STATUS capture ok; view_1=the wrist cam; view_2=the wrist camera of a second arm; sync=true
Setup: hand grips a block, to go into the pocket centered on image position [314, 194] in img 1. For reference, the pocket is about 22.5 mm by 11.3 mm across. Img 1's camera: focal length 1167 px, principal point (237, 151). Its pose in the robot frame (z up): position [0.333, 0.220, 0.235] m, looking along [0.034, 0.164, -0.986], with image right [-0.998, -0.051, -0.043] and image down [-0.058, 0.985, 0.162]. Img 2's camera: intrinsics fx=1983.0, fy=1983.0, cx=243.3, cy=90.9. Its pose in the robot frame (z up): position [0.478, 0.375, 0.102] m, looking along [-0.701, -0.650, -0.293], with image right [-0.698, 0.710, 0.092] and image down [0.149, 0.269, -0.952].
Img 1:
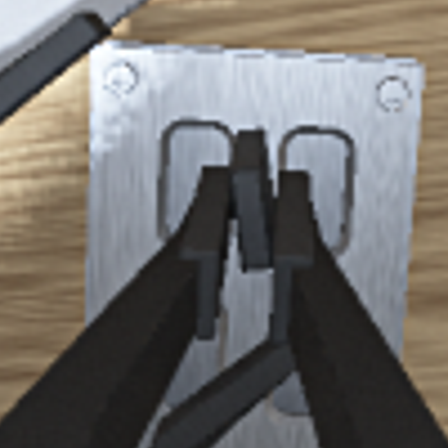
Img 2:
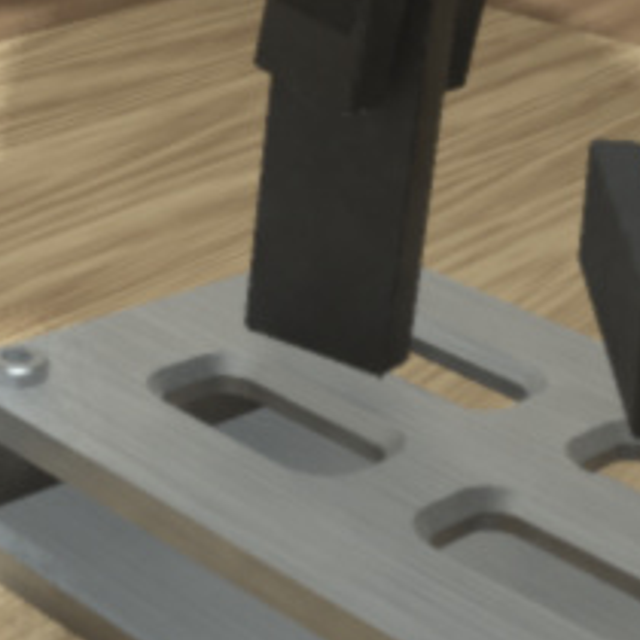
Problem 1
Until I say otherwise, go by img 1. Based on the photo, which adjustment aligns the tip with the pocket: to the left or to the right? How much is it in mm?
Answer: 11 mm right
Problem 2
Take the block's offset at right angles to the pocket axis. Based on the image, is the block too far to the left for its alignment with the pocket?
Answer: Yes
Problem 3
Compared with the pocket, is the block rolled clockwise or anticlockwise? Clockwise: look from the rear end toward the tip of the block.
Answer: anticlockwise
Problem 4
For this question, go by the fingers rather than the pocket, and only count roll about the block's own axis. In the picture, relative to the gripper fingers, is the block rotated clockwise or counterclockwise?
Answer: It's rotated counterclockwise.
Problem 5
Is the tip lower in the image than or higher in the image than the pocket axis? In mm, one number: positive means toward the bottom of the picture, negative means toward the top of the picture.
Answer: -5
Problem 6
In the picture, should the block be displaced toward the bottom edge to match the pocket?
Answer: Yes
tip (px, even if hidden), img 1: (256, 172)
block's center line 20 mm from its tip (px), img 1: (254, 193)
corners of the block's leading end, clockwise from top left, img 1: (239, 132), (263, 129), (274, 211), (250, 214)
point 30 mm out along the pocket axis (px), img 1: (318, 230)
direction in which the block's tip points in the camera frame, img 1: [0.04, -0.16, 0.99]
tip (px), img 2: (324, 348)
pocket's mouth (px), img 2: (423, 353)
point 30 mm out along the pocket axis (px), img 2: (459, 75)
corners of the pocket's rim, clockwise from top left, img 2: (306, 328), (376, 304), (544, 379), (475, 408)
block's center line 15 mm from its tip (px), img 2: (341, 208)
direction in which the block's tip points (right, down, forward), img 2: [-0.10, 0.95, 0.29]
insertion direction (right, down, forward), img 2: [-0.09, 0.95, 0.29]
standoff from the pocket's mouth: 2 mm
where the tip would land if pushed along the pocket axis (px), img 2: (322, 366)
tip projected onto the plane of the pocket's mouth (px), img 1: (257, 170)
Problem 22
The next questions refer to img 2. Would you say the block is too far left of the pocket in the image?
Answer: Yes
